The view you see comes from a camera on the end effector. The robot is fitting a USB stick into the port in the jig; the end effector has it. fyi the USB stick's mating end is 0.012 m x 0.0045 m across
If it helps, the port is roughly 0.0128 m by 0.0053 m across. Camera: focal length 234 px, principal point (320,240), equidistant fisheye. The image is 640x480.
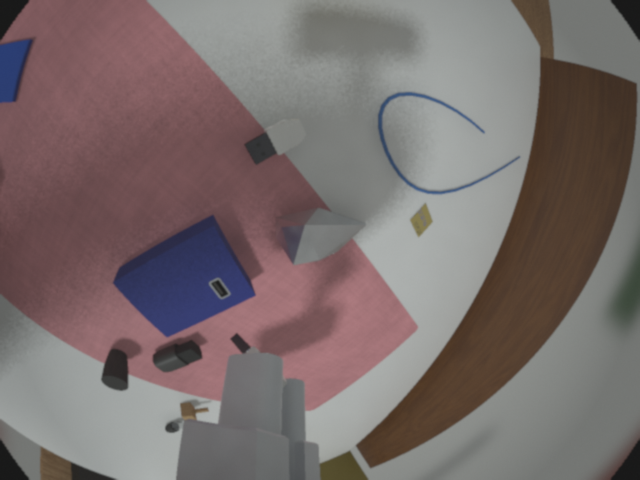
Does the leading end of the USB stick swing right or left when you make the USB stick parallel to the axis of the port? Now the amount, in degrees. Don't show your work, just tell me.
Right, 21 degrees
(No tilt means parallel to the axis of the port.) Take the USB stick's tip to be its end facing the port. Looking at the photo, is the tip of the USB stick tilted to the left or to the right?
To the left.
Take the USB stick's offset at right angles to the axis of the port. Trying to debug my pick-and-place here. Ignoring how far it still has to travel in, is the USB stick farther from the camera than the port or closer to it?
Farther
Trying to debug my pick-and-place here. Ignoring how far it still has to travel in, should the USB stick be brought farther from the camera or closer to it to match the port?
Closer
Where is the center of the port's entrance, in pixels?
(219,288)
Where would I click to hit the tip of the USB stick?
(239,341)
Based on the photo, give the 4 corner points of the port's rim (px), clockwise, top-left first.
(210,283), (218,279), (229,294), (221,297)
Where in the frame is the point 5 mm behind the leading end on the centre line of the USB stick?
(244,347)
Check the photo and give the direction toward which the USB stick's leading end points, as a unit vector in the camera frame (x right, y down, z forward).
[-0.73, -0.33, 0.61]
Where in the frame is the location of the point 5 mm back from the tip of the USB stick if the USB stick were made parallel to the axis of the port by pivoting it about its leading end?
(241,349)
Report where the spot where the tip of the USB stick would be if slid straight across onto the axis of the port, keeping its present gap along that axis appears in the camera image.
(228,338)
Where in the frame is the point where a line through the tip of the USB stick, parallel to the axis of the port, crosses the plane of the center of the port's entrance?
(228,292)
